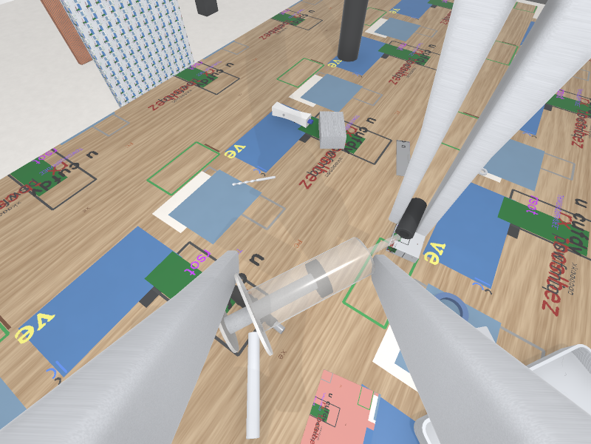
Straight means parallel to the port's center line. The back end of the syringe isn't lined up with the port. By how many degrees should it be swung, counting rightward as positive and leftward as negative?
+32°
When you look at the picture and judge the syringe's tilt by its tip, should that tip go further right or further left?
The tip should go further left.
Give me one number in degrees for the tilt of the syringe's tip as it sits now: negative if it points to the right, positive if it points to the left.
-32°
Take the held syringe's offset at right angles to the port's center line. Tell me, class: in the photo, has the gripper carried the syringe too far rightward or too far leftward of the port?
It has carried it too far leftward.
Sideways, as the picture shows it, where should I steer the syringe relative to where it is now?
Further right
